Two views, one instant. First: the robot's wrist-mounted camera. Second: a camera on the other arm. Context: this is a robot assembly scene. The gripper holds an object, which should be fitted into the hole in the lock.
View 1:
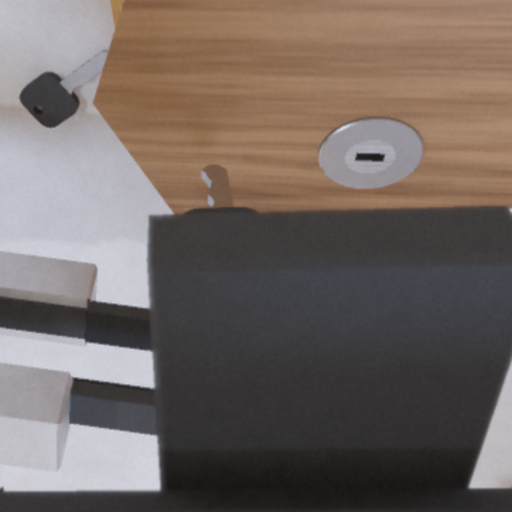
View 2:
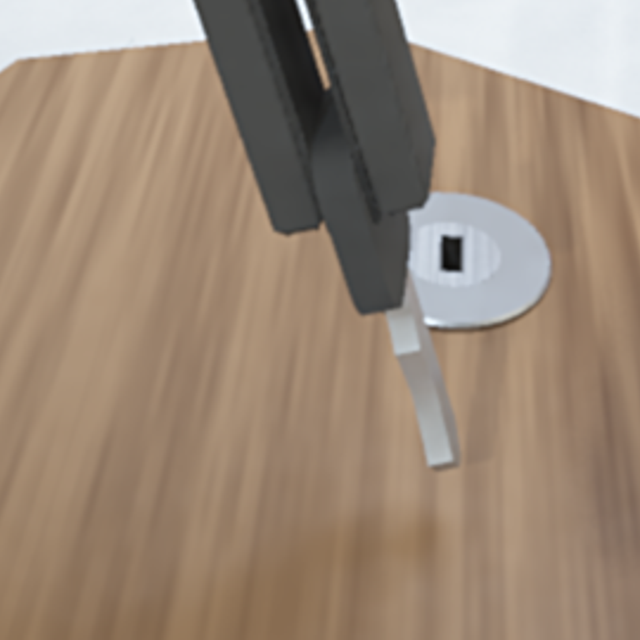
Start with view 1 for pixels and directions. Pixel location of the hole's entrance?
[369, 157]

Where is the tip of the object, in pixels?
[213, 168]

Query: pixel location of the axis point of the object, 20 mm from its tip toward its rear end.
[218, 204]

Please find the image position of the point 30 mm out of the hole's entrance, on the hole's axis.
[380, 246]

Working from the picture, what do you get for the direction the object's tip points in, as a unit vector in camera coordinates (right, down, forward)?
[0.03, -0.50, 0.87]

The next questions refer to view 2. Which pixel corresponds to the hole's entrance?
[451, 253]

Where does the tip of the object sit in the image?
[448, 463]

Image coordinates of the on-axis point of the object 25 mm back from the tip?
[388, 270]

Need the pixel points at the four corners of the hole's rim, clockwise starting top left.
[440, 234], [463, 236], [463, 273], [439, 271]

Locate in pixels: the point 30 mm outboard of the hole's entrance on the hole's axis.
[480, 66]

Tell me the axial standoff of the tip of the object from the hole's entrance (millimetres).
6.8 mm

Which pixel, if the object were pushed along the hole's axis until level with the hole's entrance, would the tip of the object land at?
[441, 506]

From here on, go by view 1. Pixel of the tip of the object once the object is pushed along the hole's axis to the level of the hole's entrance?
[214, 150]

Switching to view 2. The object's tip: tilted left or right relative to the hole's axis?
right

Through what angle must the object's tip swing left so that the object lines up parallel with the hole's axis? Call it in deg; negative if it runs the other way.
21

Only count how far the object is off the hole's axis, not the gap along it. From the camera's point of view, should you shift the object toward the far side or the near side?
The far side

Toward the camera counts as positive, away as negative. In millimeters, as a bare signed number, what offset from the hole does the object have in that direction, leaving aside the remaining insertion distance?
42.0

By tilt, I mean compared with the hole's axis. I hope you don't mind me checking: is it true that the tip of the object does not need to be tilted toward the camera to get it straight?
Yes

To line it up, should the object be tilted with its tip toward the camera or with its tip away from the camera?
Tilt it 7° with its tip away from the camera.

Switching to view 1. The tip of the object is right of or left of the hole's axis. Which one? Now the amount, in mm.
left, 41.9 mm
